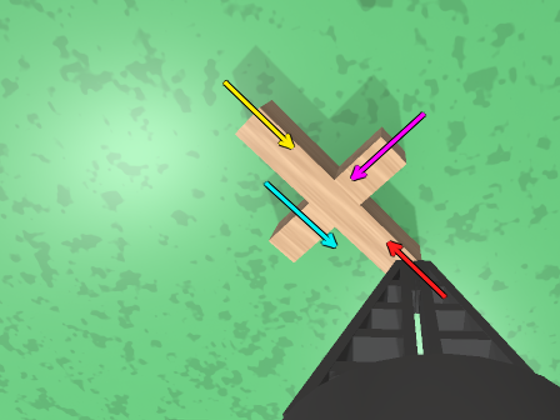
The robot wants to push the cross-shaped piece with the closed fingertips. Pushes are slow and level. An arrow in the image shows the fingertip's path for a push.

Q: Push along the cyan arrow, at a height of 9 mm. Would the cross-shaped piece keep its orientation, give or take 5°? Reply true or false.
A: false
